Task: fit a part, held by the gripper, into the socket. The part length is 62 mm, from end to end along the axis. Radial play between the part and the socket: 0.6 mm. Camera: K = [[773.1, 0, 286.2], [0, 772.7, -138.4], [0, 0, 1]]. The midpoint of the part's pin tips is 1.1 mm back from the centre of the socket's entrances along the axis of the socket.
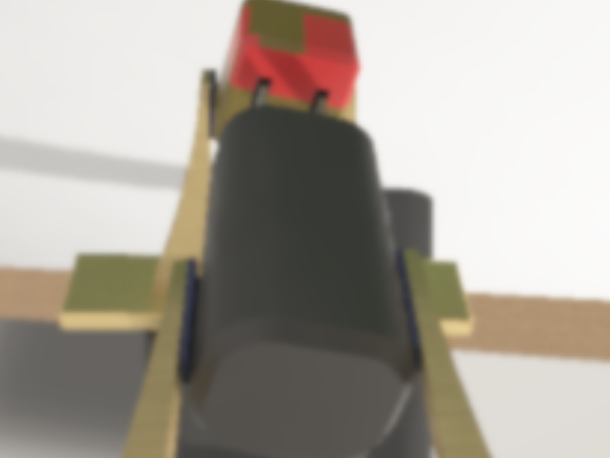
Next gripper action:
It's lined up and straight, so slide it straight in.
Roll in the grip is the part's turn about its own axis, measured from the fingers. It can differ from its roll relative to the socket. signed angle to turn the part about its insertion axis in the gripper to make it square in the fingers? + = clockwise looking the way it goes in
-17°
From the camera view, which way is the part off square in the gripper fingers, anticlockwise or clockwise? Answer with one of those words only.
clockwise
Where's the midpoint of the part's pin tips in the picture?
[290, 102]
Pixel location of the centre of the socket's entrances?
[290, 98]
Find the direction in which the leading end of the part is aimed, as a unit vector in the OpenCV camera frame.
[-0.02, -0.38, 0.92]
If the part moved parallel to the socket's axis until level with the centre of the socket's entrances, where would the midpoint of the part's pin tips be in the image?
[289, 98]
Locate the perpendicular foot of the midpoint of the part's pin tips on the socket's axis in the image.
[290, 101]
